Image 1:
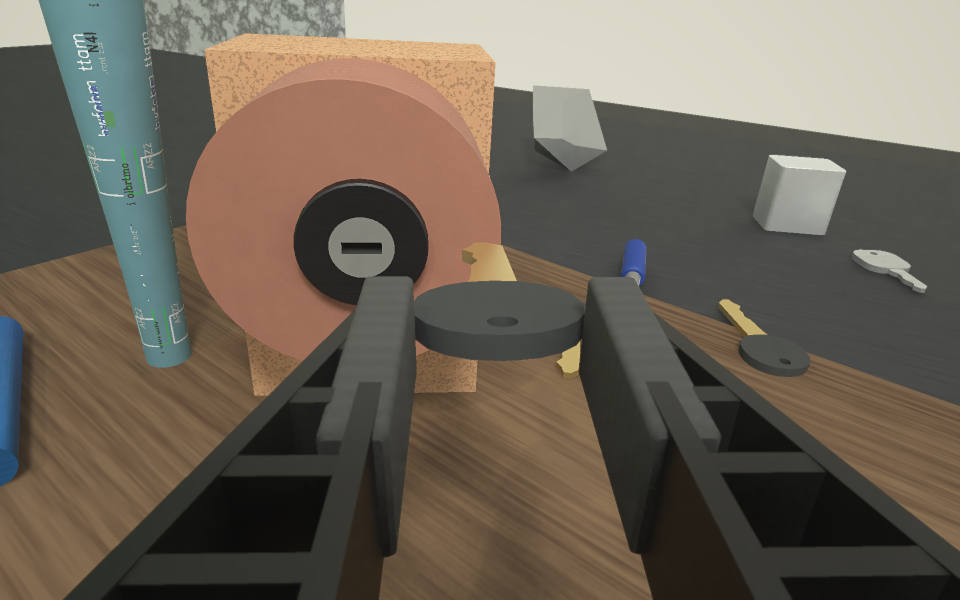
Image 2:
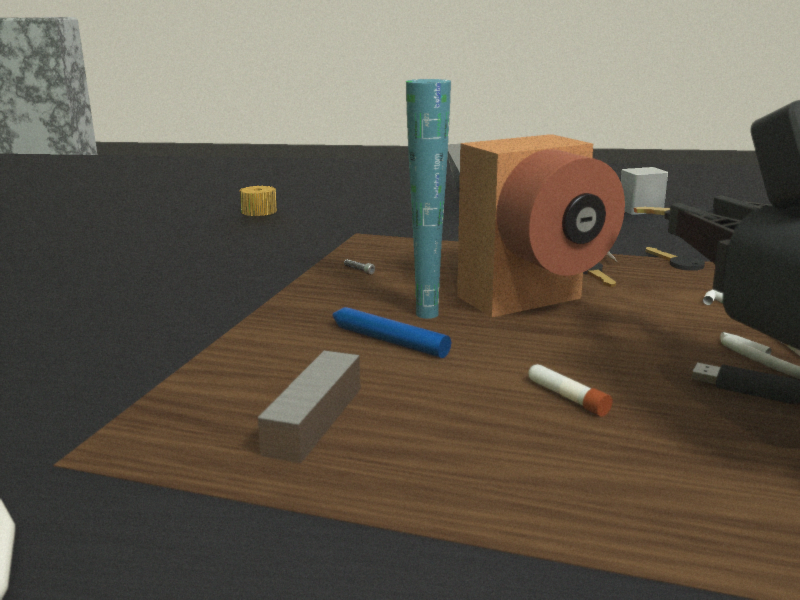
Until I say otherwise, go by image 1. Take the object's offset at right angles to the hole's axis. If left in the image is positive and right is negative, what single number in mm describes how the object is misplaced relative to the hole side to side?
-24.8 mm
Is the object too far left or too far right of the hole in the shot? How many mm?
Right, 24.8 mm
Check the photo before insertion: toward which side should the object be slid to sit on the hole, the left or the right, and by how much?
The left, 24.8 mm
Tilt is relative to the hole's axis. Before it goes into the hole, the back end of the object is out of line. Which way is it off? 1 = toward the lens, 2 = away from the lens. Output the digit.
1
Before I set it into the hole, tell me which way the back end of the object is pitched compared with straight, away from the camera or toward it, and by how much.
Toward the camera by 10°
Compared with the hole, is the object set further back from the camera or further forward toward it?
Further forward
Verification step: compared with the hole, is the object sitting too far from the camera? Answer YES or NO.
NO
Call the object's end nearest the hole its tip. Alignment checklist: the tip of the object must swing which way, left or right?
left
